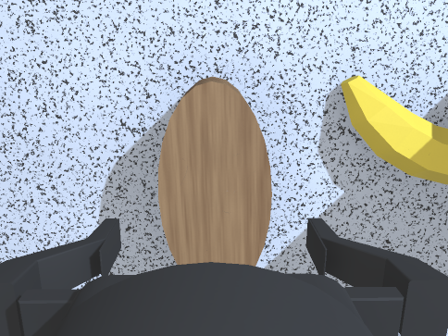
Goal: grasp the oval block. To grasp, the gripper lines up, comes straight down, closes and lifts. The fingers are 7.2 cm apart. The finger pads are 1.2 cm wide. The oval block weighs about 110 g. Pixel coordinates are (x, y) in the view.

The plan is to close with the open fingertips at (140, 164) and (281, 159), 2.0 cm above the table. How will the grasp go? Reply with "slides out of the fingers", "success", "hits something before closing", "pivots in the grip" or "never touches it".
success
